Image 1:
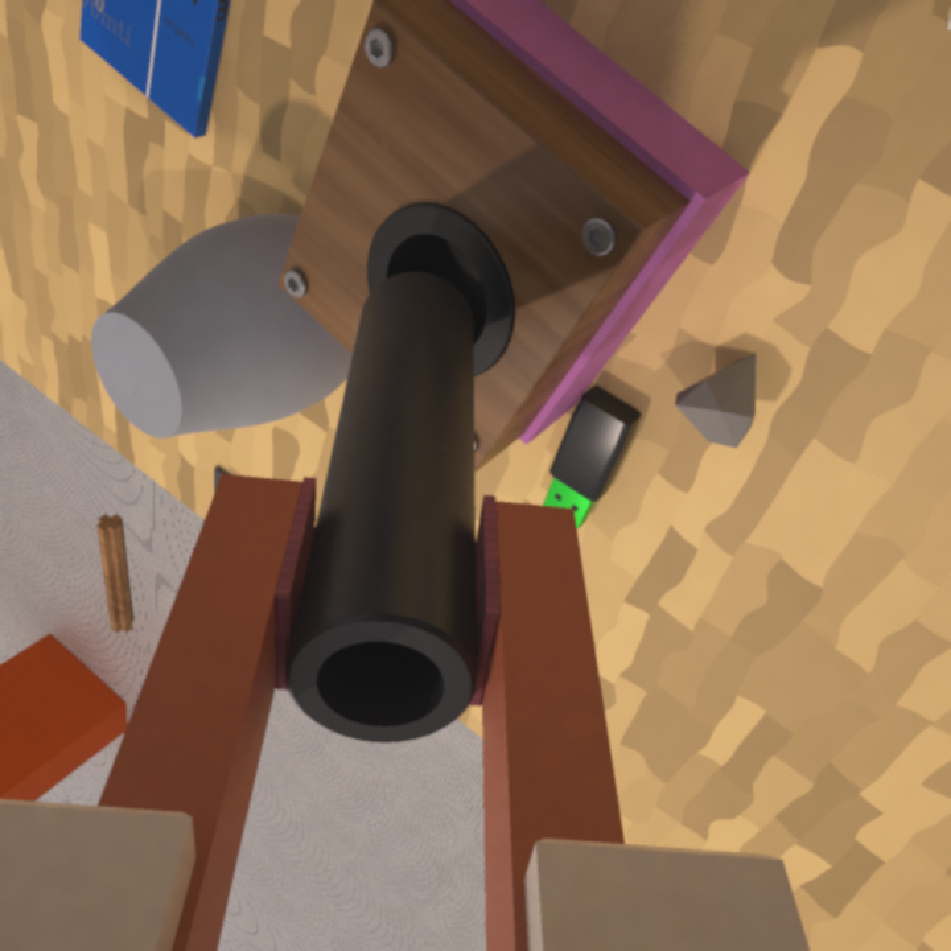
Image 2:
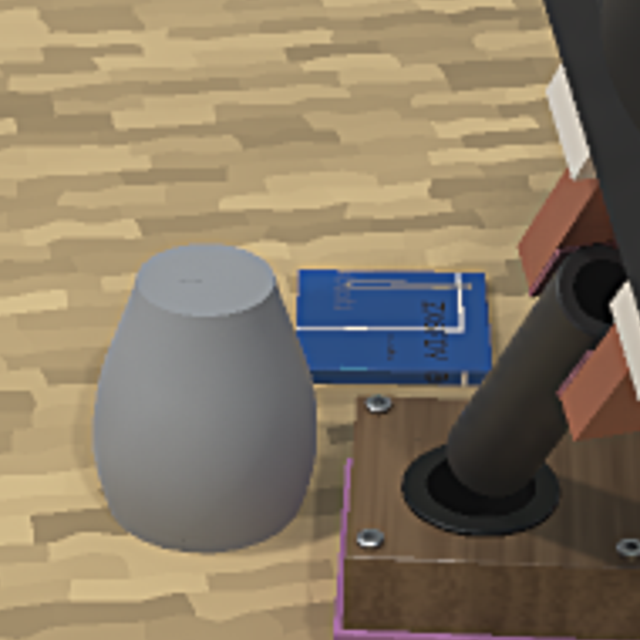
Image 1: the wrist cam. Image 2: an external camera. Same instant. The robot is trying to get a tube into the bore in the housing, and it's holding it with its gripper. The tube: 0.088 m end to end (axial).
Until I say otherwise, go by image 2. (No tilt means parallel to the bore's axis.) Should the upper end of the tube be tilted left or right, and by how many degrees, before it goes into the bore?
Left, 14 degrees
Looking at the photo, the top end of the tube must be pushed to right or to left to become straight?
left
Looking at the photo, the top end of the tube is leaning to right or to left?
right
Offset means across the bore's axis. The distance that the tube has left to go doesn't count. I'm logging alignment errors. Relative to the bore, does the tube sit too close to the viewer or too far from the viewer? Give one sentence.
It sits too close to the viewer.
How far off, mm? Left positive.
-2 mm
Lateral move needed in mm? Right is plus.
-2 mm
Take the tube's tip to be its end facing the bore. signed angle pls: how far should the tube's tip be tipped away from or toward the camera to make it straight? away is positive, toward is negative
-32°
